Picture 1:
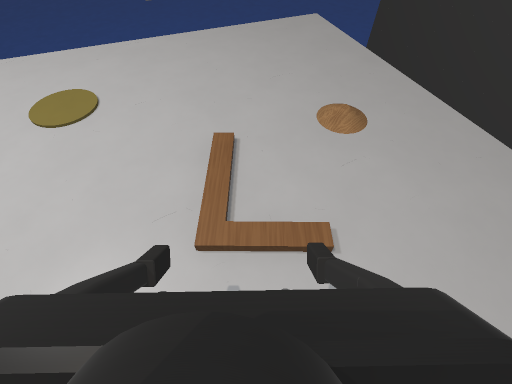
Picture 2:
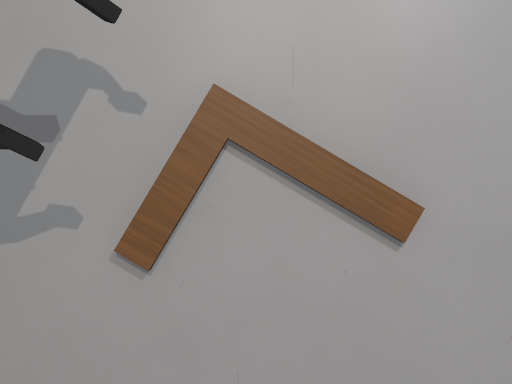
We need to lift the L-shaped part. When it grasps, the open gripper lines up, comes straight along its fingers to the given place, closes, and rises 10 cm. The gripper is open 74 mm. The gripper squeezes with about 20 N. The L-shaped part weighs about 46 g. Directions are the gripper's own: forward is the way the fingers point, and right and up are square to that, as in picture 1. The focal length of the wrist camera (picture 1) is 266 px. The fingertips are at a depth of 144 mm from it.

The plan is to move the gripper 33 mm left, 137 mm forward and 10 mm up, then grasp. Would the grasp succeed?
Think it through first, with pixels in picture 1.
Open fingertips: (179, 201) and (249, 200)
Their height above the table: 9 mm
Way in: clear.
The fingers overlap it by 8 mm from their tips.
Width at the pads: 26 mm
Once gripped, the pads press on it head-on.
Weight: about 46 g
Center of mass: (238, 201)
The pads can hold that.
Answer: Yes
